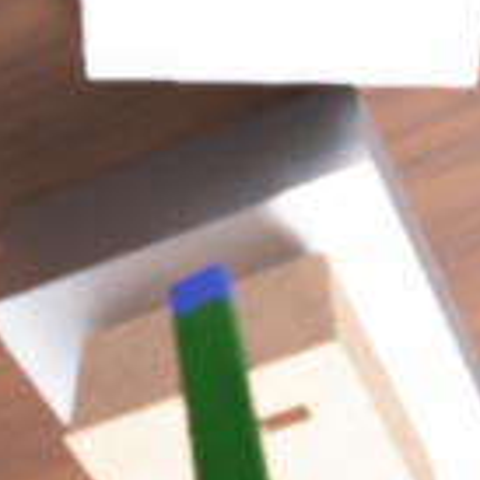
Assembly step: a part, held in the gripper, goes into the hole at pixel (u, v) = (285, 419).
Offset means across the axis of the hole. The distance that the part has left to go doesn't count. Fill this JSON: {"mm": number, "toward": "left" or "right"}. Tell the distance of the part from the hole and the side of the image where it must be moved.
{"mm": 13.2, "toward": "right"}
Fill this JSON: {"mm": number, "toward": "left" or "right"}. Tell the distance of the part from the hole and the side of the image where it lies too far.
{"mm": 13.2, "toward": "left"}
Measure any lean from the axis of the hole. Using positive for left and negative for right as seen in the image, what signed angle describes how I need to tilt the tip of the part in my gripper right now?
-7°
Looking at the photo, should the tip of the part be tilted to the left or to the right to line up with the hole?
To the right.
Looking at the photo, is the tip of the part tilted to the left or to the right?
To the left.
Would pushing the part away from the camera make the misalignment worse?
No
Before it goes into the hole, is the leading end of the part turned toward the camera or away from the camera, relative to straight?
away
